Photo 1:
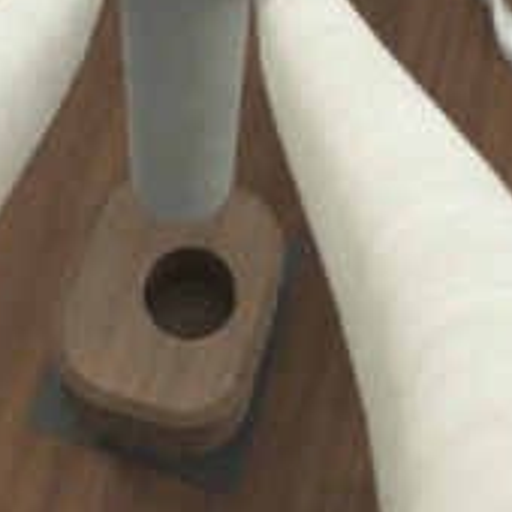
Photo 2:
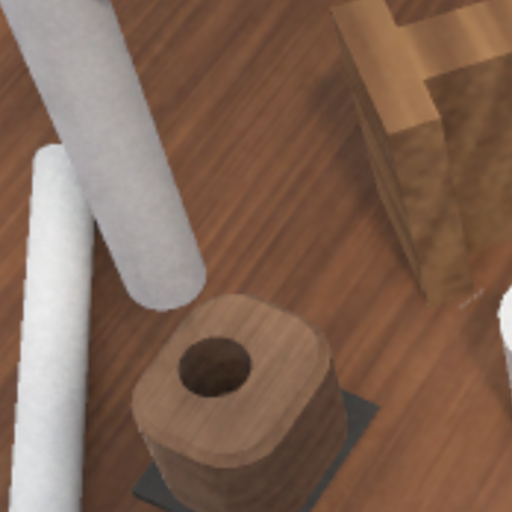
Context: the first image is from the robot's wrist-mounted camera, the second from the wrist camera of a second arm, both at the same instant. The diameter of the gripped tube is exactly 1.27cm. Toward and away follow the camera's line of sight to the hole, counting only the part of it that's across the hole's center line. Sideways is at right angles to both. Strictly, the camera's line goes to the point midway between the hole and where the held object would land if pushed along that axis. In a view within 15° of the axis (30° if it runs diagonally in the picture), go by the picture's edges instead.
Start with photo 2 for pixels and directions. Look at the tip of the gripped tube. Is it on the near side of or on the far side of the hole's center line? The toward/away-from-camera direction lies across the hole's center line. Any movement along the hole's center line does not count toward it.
Near side
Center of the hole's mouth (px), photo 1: [190, 292]
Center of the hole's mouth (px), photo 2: [214, 367]
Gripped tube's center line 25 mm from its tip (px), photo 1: [183, 102]
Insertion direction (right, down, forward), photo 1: [-0.02, 0.48, 0.88]
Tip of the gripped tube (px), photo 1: [182, 172]
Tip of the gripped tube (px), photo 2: [165, 277]
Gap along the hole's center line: 35 mm
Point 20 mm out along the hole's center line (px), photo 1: [191, 254]
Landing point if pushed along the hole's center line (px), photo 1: [180, 250]
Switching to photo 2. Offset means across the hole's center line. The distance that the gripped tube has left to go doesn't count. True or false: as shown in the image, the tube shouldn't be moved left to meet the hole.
True
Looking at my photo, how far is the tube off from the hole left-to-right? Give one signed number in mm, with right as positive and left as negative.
-2 mm
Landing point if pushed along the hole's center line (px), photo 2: [213, 396]
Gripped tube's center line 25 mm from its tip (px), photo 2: [123, 170]
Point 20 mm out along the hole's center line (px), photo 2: [189, 301]
